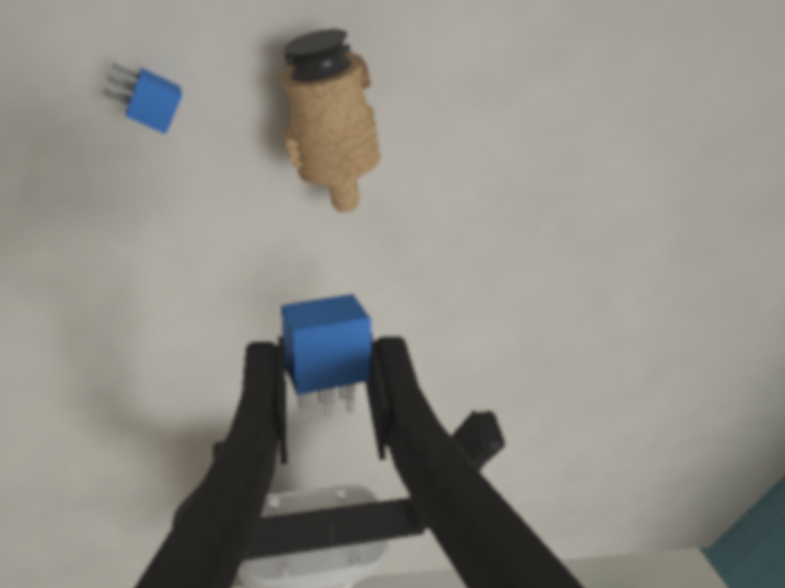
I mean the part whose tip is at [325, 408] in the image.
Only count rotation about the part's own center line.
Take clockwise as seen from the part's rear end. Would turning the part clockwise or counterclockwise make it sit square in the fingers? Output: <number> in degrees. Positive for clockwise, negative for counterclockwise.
13.5
